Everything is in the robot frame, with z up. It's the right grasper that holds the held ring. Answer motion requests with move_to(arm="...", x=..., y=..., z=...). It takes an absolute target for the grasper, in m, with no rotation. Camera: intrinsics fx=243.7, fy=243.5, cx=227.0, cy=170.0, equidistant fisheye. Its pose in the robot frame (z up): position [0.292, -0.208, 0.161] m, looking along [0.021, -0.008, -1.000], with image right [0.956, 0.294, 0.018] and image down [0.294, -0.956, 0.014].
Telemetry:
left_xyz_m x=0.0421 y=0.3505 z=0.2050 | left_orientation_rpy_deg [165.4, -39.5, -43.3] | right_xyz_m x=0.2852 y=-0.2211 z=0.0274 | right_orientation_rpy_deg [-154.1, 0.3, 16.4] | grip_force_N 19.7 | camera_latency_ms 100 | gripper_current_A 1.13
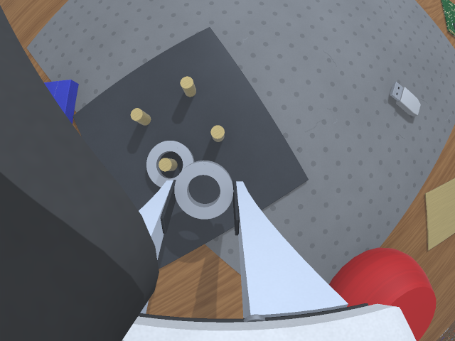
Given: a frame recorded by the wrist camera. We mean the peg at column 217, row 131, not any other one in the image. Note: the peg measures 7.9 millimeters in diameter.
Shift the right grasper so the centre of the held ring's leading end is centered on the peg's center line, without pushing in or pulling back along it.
move_to(arm="right", x=0.2824, y=-0.1885, z=0.0274)
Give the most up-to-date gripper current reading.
1.13 A
